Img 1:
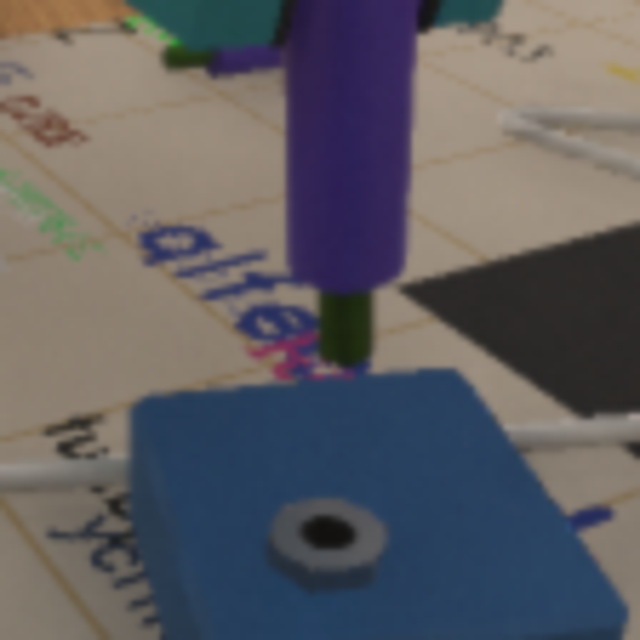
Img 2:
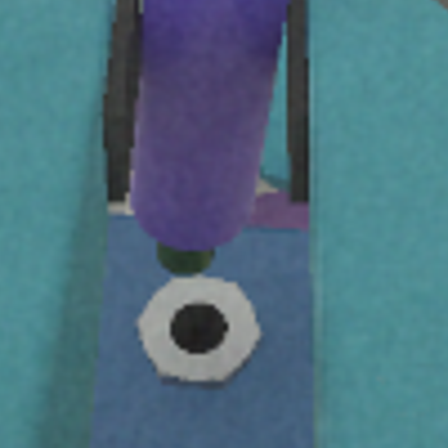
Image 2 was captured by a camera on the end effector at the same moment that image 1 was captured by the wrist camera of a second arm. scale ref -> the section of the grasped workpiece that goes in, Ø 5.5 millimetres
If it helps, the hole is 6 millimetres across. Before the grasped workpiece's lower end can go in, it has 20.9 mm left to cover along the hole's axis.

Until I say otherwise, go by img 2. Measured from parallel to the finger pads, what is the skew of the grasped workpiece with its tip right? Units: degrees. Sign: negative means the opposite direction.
-5
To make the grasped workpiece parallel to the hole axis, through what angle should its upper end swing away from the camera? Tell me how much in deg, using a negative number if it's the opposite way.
-3
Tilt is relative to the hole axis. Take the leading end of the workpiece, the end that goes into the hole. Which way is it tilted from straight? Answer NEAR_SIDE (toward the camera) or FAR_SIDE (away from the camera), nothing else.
NEAR_SIDE
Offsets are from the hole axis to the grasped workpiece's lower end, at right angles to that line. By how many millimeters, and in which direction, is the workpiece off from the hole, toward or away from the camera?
1 mm toward the camera
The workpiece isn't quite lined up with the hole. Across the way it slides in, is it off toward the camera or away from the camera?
toward
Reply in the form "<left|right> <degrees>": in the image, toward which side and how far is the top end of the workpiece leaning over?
right 6
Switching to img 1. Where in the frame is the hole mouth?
[327, 533]
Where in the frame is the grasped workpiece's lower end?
[344, 356]
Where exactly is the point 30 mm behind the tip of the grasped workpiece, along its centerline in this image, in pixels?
[349, 70]
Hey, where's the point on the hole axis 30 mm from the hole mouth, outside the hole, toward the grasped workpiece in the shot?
[350, 278]
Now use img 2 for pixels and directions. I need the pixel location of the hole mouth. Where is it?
[198, 328]
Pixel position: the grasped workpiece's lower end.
[184, 254]
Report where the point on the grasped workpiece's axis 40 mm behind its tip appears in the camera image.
[214, 10]
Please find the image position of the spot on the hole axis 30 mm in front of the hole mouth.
[187, 203]
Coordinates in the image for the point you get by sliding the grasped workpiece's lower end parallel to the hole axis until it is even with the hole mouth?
[193, 336]
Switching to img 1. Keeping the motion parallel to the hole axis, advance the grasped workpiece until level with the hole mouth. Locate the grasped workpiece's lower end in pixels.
[329, 526]
